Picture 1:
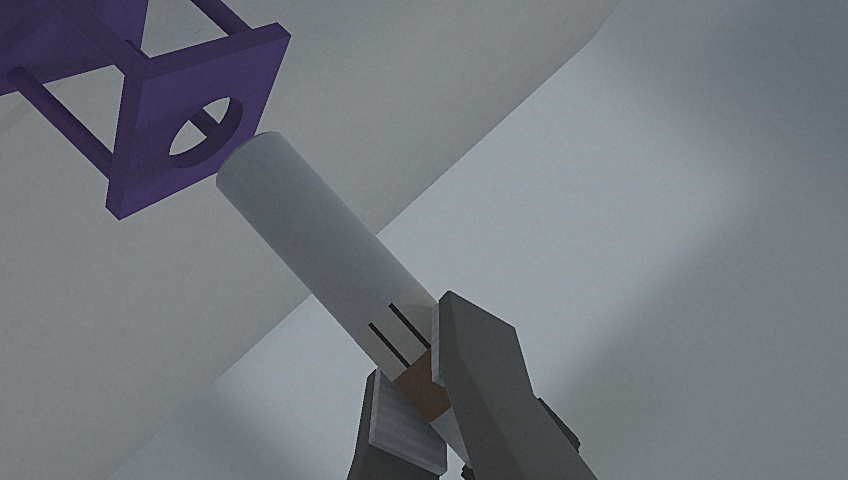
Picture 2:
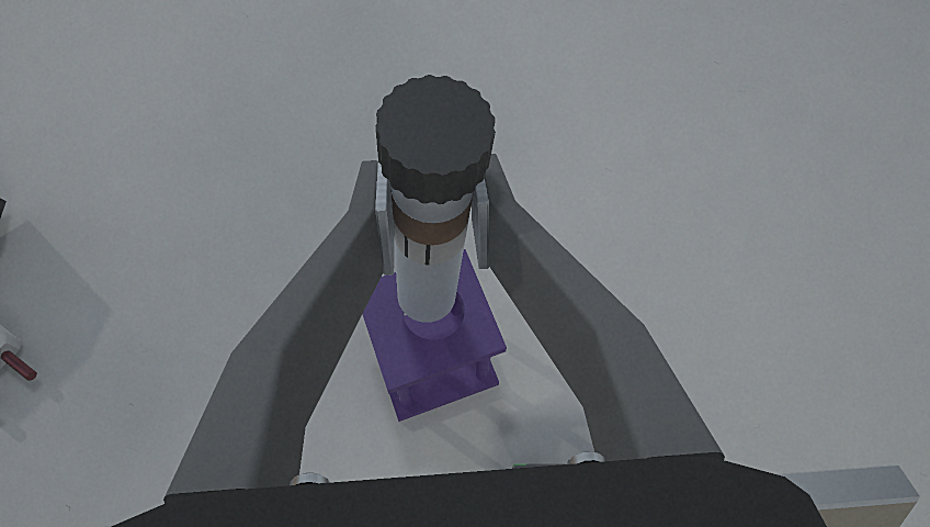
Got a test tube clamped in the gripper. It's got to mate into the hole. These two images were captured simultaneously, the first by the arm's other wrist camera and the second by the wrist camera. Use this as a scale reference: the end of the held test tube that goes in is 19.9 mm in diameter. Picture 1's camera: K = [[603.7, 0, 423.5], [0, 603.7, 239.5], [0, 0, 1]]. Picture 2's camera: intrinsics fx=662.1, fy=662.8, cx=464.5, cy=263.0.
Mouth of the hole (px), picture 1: [207, 133]
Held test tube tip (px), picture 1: [247, 158]
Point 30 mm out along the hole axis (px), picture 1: [295, 217]
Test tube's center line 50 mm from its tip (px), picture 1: [388, 312]
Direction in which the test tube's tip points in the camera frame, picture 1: [-0.68, -0.73, 0.10]
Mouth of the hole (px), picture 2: [433, 310]
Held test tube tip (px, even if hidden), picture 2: [426, 295]
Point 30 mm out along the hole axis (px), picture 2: [431, 275]
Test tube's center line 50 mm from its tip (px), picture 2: [430, 231]
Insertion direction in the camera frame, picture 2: [-0.01, 0.43, 0.90]
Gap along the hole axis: 11.6 mm
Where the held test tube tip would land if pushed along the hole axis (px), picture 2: [427, 308]
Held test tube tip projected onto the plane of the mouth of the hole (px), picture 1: [213, 126]

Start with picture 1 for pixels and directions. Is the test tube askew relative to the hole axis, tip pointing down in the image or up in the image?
Up

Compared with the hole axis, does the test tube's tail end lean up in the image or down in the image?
Down

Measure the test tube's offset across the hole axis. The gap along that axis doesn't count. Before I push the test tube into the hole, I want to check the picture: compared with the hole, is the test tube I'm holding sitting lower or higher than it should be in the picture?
higher

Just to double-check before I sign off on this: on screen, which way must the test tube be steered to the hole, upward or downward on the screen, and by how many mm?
Downward, 2.3 mm

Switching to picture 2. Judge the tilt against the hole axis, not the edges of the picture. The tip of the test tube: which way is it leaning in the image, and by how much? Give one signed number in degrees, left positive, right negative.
3°

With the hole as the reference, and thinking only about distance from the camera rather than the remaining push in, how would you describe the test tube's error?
Further from the camera than the target

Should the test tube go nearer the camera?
Yes
